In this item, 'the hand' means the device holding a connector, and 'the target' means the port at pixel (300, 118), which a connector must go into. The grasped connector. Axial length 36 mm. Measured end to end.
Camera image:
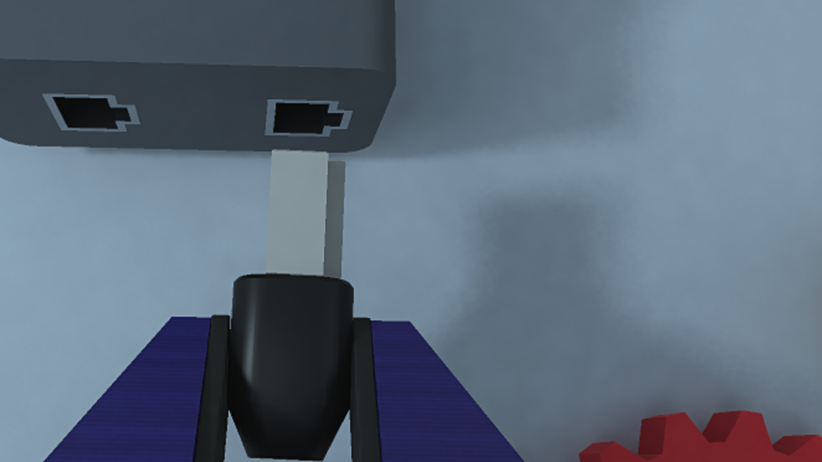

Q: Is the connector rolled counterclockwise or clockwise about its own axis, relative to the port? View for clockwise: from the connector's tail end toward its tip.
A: counterclockwise
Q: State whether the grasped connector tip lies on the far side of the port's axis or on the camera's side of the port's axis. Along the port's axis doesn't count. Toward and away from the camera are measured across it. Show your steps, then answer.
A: Tip at x=299, y=164, port at x=300, y=118
Gap along the axis ≈ 10.2 mm
Pushed straight in, it lands at x=300, y=85
Its miss has a component of 32.8 px towards the camera
Scale that way ≈ 2.75 px/mm
Offset = 32.8 / 2.75 = 11.9 mm
Answer: camera's side
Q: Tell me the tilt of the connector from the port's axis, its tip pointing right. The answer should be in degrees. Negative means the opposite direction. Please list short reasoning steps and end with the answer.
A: Tip at x=299, y=164
30 mm back along its center line: x=287, y=411
If it were straight, that would be at x=298, y=411
The difference has a component of 10.7 px left
At about 8.55 px/mm, that's 10.7 / 8.55 = 1.3 mm
Its tail end leans asin(1.3 / 30) = 2° that way, so its tip points right
Answer: 2
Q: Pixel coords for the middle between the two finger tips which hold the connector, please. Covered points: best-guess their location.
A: x=290, y=345
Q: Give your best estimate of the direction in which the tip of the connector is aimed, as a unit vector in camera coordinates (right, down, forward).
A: [0.05, -0.98, 0.18]
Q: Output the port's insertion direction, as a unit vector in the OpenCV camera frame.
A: [0.01, -0.98, 0.18]
